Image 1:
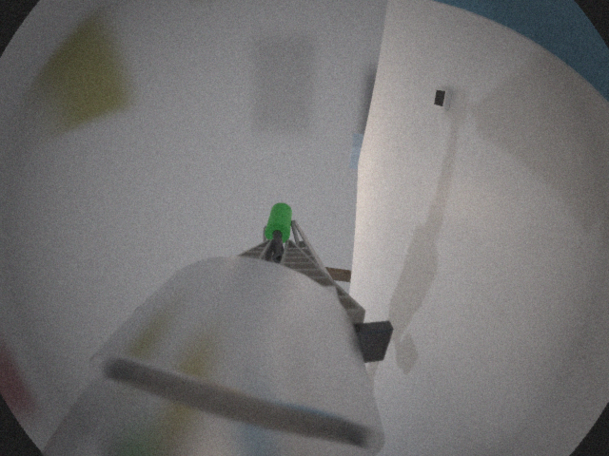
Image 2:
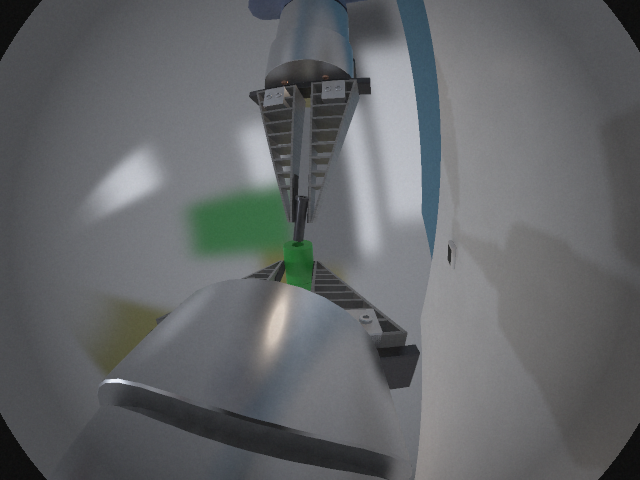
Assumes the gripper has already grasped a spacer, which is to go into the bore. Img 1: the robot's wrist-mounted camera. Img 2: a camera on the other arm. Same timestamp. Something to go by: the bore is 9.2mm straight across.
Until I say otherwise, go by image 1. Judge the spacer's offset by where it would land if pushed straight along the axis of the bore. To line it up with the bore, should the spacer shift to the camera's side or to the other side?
the other side

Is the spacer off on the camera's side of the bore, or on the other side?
the camera's side

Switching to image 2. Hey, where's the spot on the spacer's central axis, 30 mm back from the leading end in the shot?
(302, 201)

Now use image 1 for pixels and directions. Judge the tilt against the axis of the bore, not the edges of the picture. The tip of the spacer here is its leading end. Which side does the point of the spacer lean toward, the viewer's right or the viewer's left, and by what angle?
The viewer's left, 9°

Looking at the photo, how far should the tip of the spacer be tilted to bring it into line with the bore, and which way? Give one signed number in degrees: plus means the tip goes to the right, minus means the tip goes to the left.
9°

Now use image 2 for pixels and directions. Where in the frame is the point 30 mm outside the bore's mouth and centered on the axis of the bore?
(295, 205)

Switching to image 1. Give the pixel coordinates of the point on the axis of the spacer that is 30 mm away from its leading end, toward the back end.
(279, 255)

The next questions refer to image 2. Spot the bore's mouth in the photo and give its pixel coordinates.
(297, 244)

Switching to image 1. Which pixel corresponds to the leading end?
(277, 234)

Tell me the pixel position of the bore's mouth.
(277, 234)

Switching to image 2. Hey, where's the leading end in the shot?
(298, 239)

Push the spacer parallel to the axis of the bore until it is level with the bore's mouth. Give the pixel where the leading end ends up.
(298, 243)

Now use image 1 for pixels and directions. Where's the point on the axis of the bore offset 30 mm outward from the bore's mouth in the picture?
(273, 255)

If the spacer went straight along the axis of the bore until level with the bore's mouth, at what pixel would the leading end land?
(277, 232)

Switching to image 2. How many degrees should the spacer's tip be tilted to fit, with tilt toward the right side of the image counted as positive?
9°

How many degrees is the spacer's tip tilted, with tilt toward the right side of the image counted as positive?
-9°
